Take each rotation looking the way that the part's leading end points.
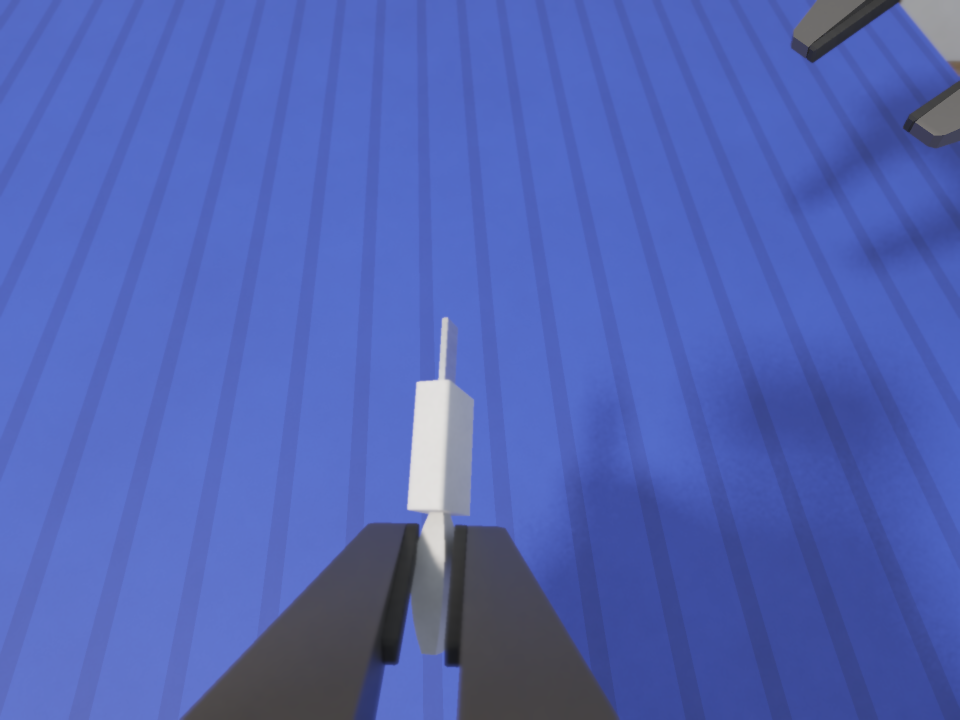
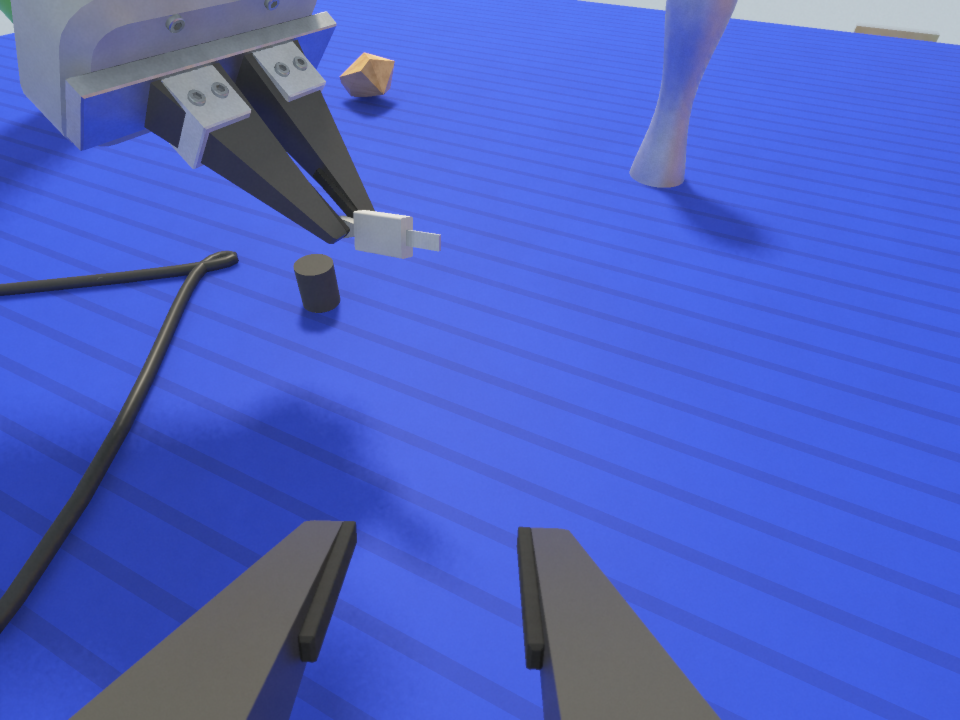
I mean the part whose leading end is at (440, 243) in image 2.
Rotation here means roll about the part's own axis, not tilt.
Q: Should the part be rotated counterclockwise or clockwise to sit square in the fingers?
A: clockwise

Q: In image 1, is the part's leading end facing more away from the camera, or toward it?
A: away

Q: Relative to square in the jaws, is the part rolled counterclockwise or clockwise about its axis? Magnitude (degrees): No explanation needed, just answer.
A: 19° counterclockwise
